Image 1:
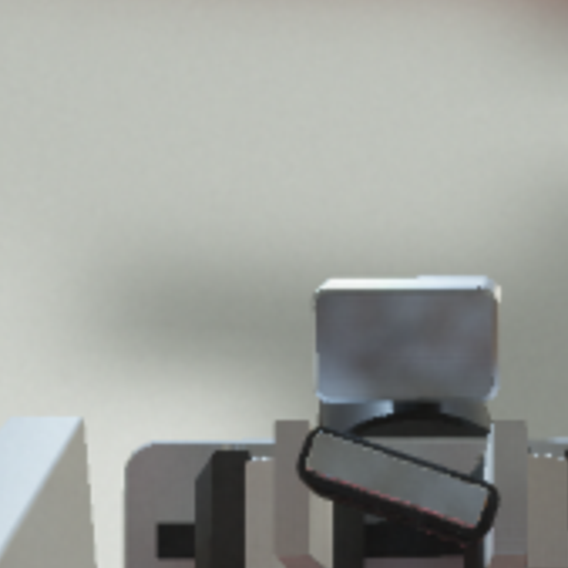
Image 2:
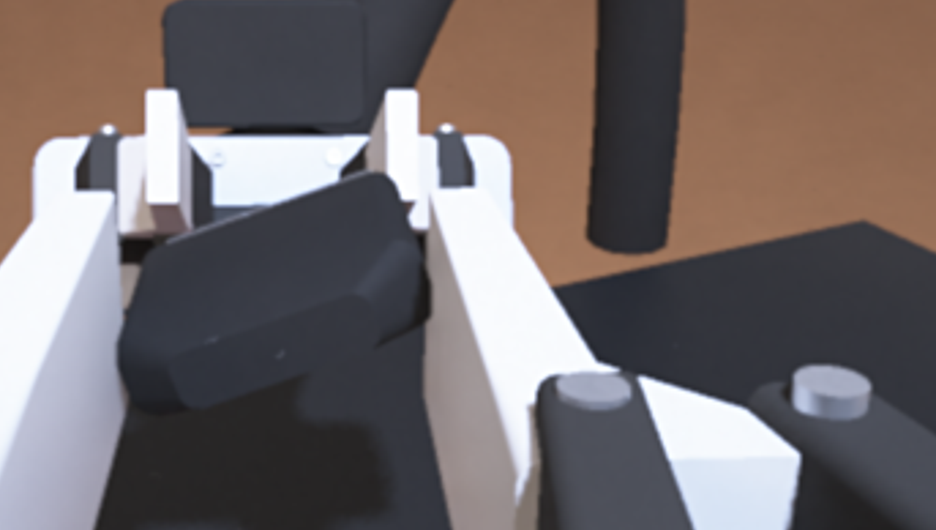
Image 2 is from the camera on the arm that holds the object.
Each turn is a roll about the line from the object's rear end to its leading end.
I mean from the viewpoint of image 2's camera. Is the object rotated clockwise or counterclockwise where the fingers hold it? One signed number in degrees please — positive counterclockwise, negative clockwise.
19.3

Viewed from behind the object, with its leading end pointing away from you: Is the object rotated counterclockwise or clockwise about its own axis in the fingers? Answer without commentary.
counterclockwise

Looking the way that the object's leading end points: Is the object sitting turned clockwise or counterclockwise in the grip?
counterclockwise

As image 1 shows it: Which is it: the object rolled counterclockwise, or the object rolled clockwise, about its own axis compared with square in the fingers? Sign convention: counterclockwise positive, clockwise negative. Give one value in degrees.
-19.3
